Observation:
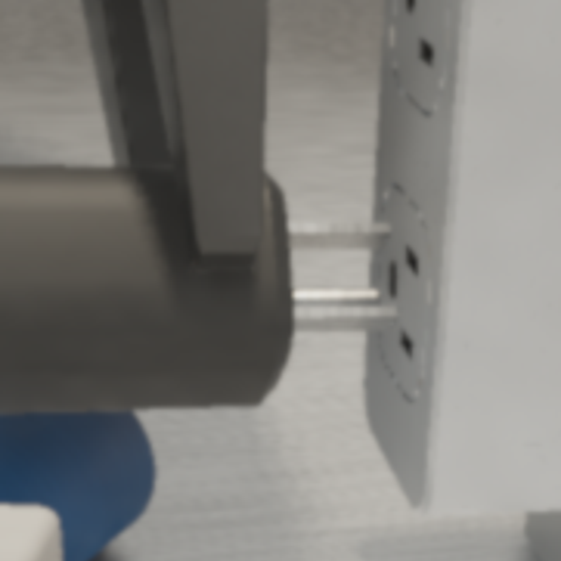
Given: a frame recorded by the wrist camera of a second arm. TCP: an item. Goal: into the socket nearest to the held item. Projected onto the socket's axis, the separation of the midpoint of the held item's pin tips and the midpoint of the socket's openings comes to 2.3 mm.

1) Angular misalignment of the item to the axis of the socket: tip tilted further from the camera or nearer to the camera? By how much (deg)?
1 degree nearer
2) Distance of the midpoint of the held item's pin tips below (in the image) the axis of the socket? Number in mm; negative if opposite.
-0.3
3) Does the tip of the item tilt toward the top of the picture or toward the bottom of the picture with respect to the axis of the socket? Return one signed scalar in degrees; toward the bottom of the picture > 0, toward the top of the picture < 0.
0
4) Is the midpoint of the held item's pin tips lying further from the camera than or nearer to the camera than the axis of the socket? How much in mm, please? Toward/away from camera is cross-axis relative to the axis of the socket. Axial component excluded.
1.0 mm further
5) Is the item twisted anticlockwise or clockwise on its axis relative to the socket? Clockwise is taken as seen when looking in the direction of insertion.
anticlockwise
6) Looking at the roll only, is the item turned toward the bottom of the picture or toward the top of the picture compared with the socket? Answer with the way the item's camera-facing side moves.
up
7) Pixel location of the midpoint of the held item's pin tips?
[385, 289]
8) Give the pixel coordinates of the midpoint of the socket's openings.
[401, 291]
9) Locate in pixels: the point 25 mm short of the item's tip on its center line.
[217, 290]
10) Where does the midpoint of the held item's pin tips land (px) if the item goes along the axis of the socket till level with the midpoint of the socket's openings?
[399, 289]
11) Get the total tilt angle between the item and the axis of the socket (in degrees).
1
